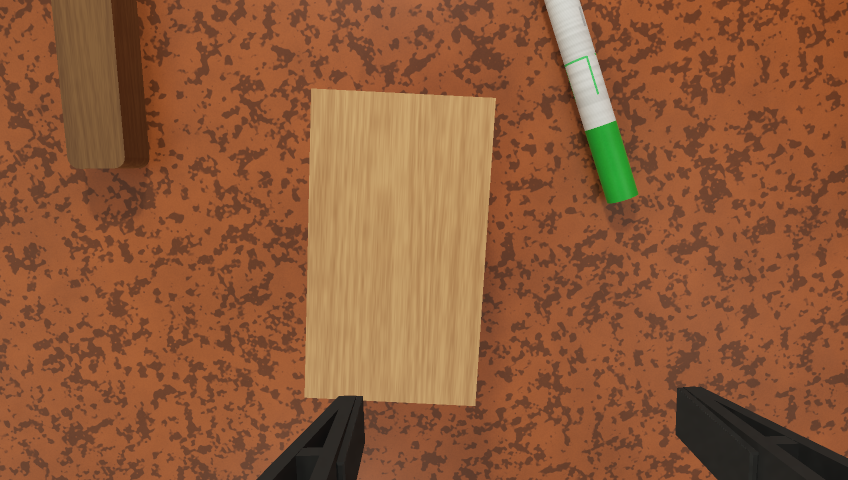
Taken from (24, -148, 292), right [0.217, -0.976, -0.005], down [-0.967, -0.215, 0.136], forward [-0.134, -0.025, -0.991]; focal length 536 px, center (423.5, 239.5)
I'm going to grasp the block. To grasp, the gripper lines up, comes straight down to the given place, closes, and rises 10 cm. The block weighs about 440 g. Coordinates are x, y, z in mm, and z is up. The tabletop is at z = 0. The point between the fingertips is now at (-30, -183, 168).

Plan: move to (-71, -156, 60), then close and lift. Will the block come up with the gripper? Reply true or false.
false

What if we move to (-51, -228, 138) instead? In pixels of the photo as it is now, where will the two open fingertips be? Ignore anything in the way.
(505, 468) and (753, 462)

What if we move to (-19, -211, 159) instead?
(480, 386) and (772, 378)

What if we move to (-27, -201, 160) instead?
(435, 407) and (727, 400)

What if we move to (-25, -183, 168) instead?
(367, 402) and (680, 394)
